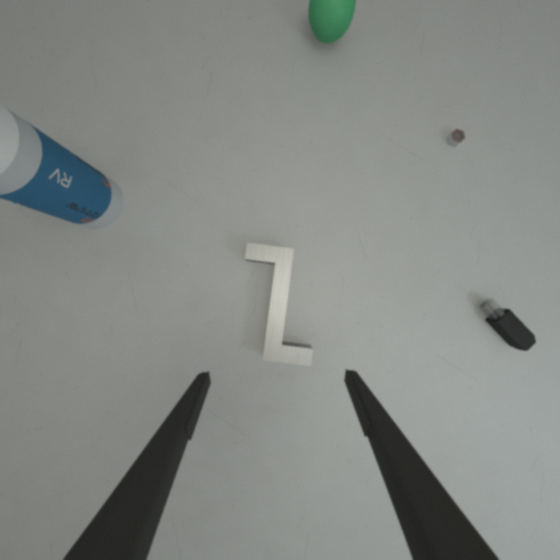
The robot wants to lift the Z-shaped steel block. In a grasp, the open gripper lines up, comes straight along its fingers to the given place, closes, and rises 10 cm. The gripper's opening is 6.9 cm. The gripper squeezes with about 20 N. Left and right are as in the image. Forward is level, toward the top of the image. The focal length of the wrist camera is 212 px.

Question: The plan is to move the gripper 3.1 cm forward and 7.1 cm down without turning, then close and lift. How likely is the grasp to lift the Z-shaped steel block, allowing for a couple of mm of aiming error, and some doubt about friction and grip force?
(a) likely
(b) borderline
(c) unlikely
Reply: c

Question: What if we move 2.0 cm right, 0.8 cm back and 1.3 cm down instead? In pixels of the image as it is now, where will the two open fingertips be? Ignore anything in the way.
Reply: (252, 382) and (372, 380)

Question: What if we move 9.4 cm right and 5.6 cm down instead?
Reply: (353, 347) and (441, 346)
